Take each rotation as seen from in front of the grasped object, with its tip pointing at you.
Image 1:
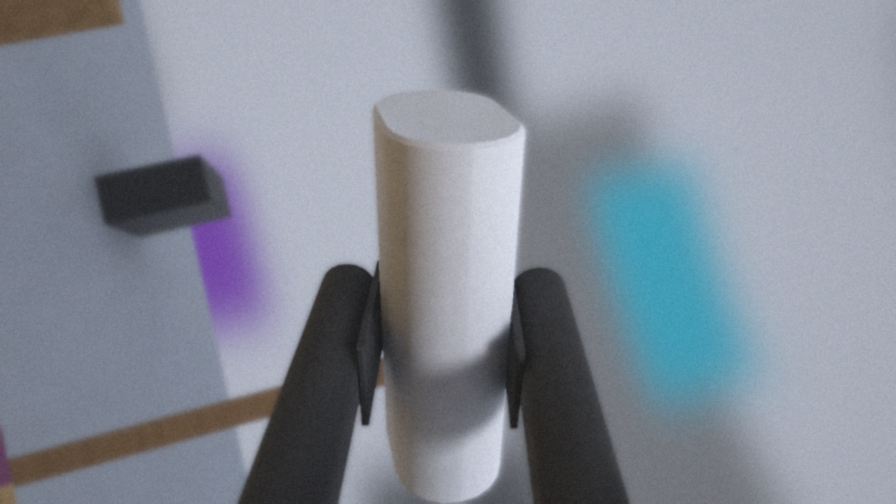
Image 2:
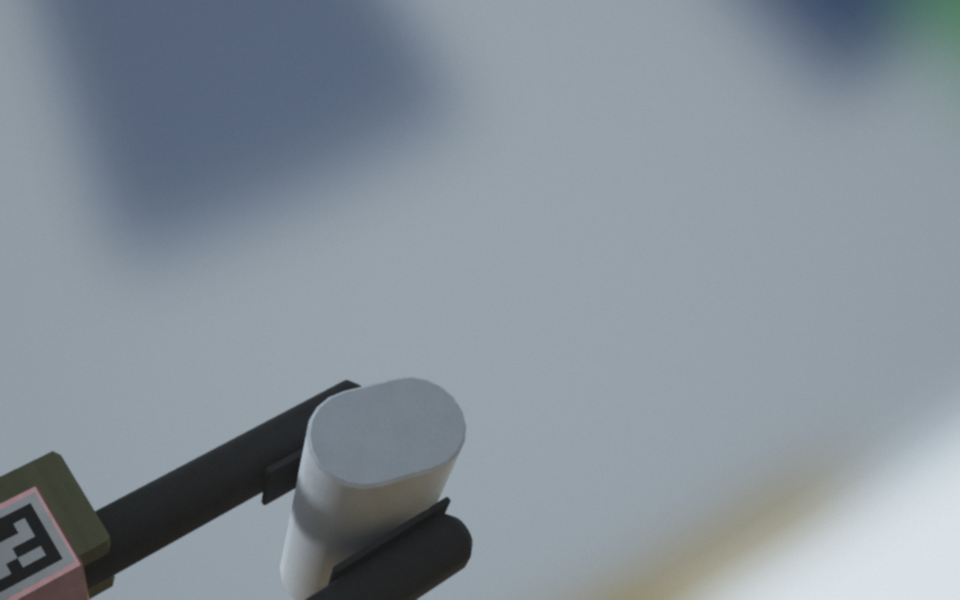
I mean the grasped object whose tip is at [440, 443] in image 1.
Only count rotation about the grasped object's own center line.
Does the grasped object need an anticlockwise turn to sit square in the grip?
Yes

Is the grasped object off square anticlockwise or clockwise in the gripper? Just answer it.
Clockwise
